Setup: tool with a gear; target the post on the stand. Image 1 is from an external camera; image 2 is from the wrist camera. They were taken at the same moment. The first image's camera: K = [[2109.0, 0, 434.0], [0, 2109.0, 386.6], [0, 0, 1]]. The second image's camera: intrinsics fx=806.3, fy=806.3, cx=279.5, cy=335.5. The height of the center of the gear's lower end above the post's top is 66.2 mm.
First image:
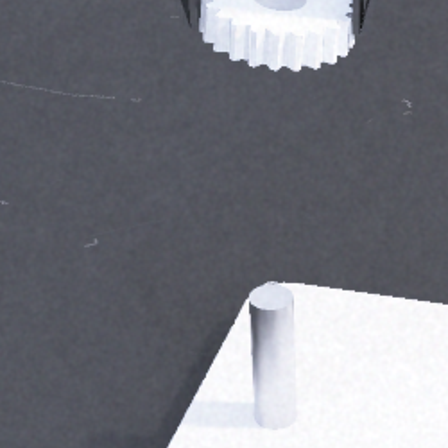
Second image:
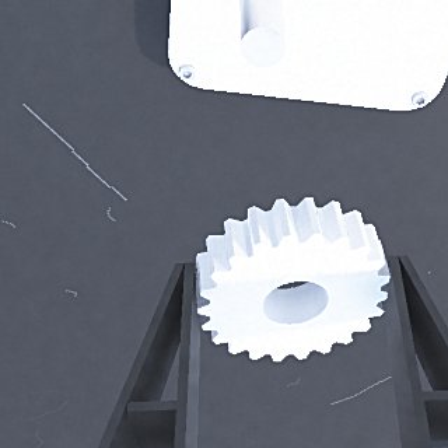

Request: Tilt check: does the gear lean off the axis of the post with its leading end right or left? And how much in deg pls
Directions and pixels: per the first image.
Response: 6 degrees left
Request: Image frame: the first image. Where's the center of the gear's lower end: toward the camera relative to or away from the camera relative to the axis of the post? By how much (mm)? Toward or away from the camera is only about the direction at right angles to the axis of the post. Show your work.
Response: The first image: leading end at (276,32), post at (271,297)
The second image: leading end at (288,267), post at (263,48)
Let g be the gap along the axis, d the offset away from the first image's camera, and s the offset to the right in the first image
s ≈ 3.1 mm
In the first image it looks 55.2 mm out along the axis: 0.83 g + 0.56 d = 55.2
In the second image it looks 35.7 mm out along the axis: 0.56 g - 0.82 d - 0.11 s = 35.7
Solving: g = 65.8 mm, d = 1.0 mm
=> 1.0 mm away
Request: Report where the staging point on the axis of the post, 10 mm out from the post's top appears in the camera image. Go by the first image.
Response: (270,260)
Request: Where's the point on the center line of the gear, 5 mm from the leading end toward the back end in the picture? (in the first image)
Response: (278,11)
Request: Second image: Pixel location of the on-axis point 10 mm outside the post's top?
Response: (264,75)
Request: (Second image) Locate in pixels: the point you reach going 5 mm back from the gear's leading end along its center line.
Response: (292,289)
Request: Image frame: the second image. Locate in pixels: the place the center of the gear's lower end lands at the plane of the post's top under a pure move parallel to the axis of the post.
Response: (276,42)
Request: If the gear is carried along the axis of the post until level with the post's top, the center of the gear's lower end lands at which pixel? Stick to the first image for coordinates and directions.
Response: (284,294)
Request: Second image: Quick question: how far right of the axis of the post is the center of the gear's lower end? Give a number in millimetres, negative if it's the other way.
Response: 3.0
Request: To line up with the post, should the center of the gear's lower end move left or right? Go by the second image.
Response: Left
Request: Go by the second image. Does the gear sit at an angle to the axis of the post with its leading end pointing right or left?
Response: Left
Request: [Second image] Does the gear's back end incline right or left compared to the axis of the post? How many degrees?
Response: 6 degrees right
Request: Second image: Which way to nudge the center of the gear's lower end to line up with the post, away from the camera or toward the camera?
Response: Away
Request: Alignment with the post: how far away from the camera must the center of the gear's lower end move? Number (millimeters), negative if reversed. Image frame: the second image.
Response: 1.4
